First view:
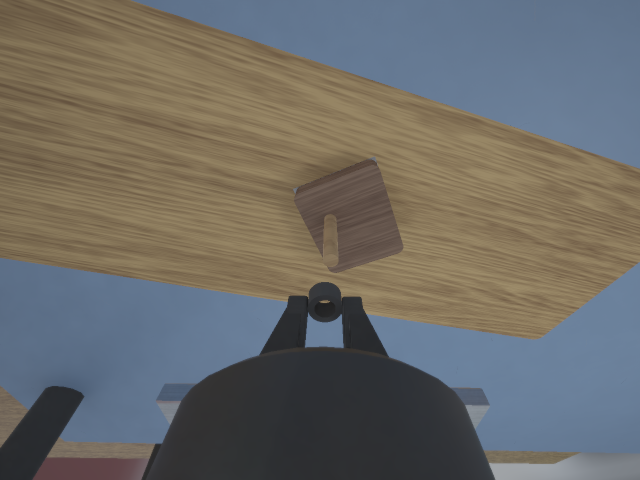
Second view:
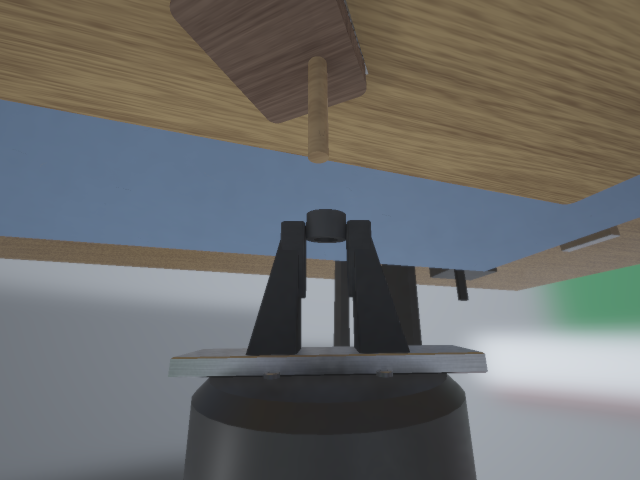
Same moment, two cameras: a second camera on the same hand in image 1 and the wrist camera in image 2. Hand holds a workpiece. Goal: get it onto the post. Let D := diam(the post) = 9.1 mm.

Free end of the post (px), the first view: (330, 260)
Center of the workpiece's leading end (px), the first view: (324, 294)
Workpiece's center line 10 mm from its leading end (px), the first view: (325, 308)
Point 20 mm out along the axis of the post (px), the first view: (330, 283)
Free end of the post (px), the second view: (318, 157)
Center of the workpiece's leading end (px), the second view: (326, 214)
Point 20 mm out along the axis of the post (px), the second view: (318, 200)
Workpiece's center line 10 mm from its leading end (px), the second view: (325, 238)
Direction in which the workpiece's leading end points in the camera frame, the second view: [0.01, -0.99, 0.16]
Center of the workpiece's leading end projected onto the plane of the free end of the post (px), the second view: (325, 155)
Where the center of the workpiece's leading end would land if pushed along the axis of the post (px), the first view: (325, 262)
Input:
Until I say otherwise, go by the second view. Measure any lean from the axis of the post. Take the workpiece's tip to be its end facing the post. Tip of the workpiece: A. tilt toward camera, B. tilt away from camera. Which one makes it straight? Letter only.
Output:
B
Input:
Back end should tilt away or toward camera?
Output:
toward
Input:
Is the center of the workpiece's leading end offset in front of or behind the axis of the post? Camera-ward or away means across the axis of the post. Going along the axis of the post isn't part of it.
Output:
In front
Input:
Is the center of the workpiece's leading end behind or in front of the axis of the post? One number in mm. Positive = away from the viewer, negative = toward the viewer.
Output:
-1
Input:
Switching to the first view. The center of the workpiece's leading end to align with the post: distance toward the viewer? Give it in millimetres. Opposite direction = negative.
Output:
1
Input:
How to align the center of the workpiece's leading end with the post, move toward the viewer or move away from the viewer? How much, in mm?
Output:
Toward, 1 mm
